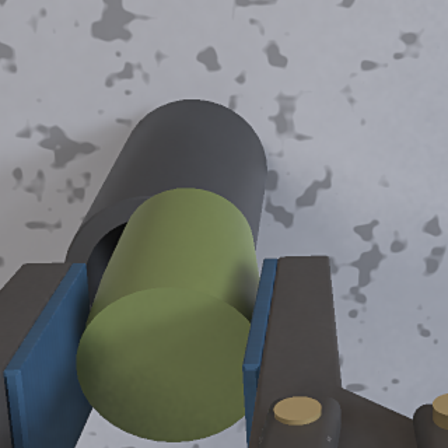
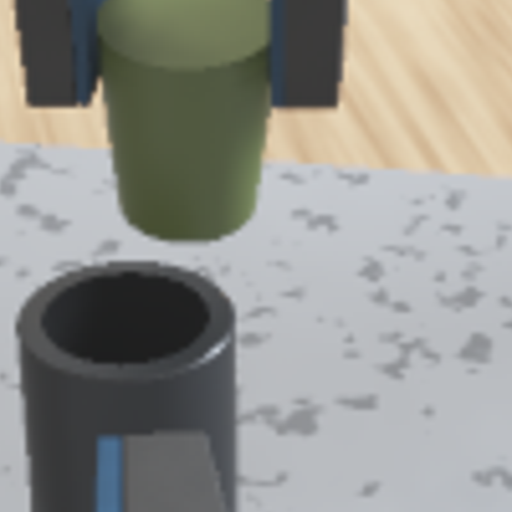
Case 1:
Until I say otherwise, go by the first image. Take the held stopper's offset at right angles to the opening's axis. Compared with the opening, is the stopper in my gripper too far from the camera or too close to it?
It's too close to the camera.

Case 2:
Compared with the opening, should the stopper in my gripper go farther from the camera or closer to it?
It should go farther from the camera.

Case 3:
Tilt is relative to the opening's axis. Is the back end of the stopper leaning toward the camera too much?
No

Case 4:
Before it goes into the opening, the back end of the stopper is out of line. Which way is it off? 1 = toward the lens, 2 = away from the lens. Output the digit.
2

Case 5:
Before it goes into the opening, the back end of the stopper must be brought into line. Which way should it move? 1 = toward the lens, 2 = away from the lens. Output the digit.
1

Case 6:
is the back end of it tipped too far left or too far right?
right

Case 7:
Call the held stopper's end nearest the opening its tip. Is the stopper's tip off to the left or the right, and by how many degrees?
The left, 5°

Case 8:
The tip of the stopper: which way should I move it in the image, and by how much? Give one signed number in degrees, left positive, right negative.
-5°

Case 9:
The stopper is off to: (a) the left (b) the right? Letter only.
b
